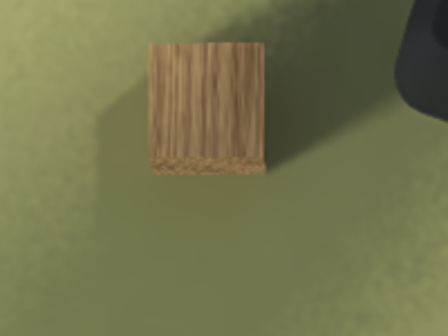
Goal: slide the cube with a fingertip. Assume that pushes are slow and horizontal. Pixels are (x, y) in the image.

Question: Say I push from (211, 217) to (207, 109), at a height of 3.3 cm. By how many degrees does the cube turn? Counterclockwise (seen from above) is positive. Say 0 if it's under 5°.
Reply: 0
